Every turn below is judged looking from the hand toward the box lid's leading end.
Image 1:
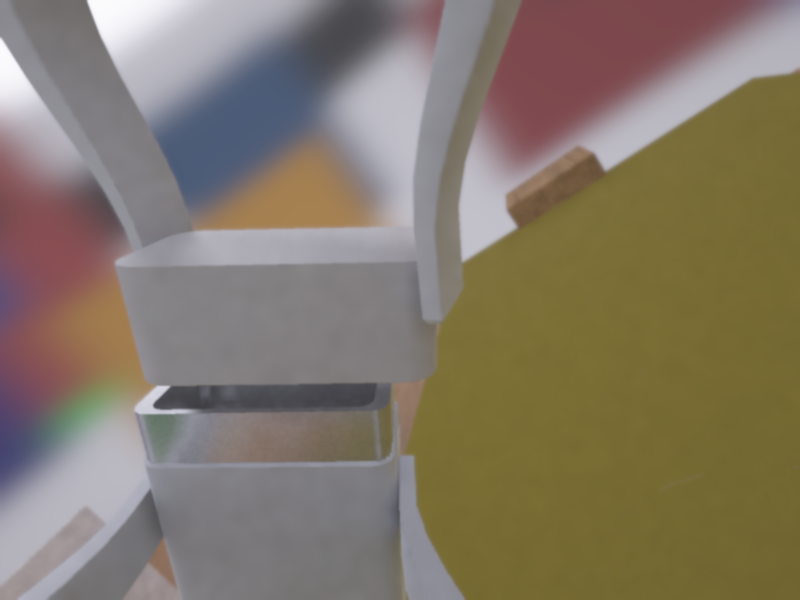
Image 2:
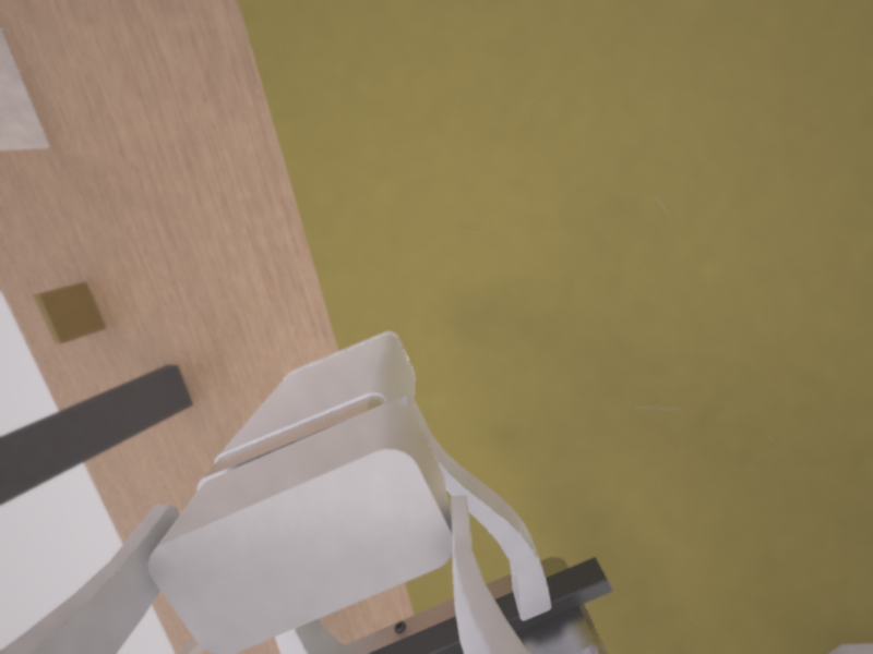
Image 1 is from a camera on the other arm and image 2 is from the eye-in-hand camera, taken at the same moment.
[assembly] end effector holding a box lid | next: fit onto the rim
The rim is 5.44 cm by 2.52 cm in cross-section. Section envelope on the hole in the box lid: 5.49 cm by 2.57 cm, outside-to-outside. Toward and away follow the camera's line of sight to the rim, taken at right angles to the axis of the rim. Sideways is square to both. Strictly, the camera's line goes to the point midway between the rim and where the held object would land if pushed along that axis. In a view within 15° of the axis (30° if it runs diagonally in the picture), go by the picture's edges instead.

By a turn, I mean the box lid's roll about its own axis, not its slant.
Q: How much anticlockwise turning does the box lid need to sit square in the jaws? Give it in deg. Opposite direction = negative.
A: -22
